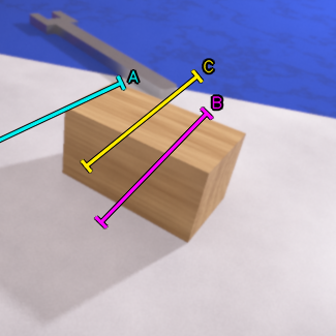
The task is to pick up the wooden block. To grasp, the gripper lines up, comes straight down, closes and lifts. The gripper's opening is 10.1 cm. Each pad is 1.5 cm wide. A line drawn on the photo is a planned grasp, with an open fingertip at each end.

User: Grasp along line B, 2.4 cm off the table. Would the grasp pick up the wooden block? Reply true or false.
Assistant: true
